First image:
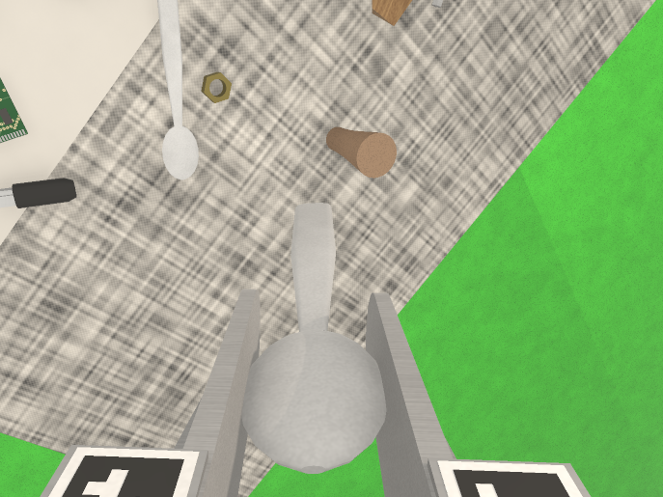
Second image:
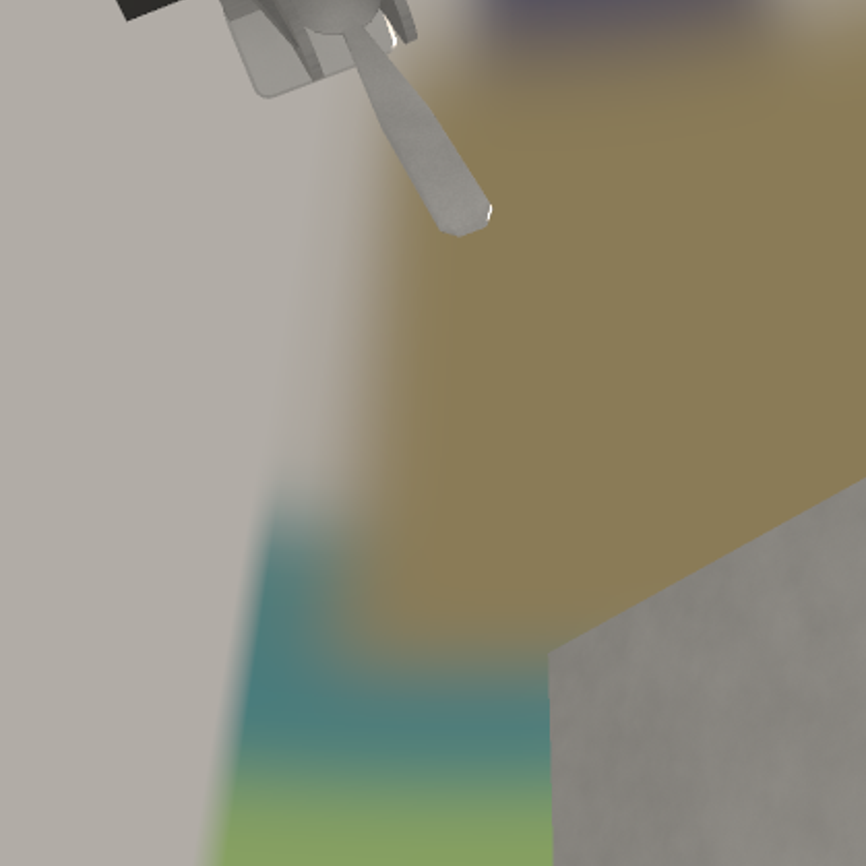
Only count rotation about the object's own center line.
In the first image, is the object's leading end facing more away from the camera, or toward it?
away
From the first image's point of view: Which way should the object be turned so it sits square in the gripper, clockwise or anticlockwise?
clockwise
